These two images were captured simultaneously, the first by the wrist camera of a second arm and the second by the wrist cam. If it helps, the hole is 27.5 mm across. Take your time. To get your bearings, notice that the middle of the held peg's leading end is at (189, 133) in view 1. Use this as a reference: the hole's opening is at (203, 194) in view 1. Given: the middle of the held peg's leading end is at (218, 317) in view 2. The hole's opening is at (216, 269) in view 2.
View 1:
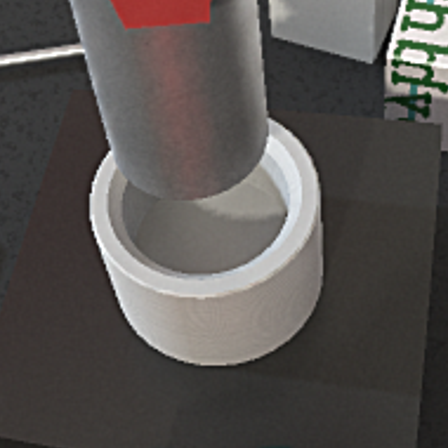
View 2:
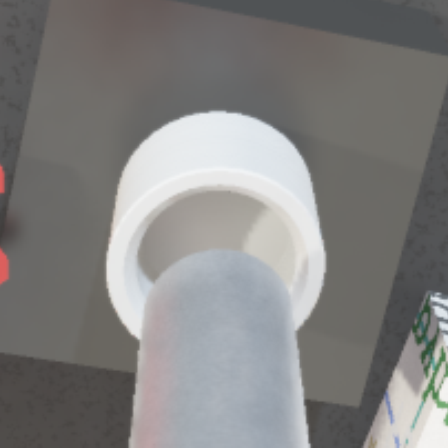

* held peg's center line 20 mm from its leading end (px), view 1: (172, 45)
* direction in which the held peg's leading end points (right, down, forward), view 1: [0.01, 0.68, 0.73]
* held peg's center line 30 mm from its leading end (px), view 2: (219, 435)
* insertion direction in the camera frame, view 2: [-0.12, -0.22, 0.97]
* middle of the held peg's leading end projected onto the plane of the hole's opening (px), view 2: (217, 267)
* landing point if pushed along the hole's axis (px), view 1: (200, 193)
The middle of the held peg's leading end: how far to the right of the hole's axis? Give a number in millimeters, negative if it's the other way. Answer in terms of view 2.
0.1
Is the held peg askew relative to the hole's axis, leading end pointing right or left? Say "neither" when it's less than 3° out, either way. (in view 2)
neither
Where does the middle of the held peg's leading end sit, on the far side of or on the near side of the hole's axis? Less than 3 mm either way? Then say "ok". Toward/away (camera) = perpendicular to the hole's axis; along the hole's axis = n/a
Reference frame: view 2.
ok
